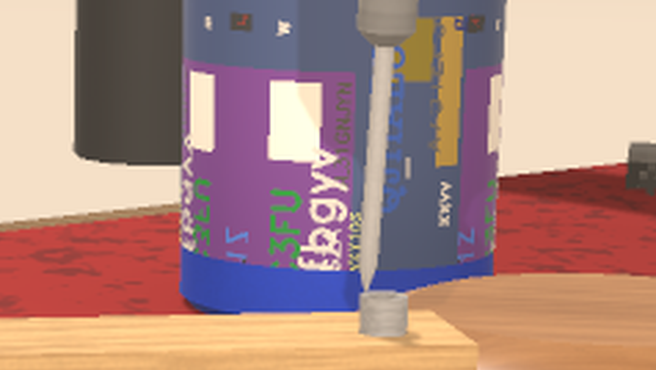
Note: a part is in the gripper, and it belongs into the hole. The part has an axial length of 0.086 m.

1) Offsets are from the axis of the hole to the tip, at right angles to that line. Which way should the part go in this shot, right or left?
It should go right.
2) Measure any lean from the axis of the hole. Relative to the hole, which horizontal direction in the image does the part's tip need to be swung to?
Right
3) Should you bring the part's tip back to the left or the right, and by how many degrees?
The right, 2°
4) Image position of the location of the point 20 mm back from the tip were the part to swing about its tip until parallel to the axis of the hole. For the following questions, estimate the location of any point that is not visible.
(371, 128)
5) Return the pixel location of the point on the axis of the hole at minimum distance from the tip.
(384, 292)
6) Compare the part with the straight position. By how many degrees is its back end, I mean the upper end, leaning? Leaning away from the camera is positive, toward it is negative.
-5°
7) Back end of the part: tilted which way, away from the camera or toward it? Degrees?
Toward the camera, 5°
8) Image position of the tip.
(365, 291)
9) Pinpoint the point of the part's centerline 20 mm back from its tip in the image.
(378, 131)
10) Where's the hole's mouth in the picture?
(384, 295)
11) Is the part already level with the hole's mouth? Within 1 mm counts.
yes
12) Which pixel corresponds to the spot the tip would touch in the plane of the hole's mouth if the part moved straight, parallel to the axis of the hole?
(365, 295)
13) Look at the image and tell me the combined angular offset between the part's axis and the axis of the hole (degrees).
6
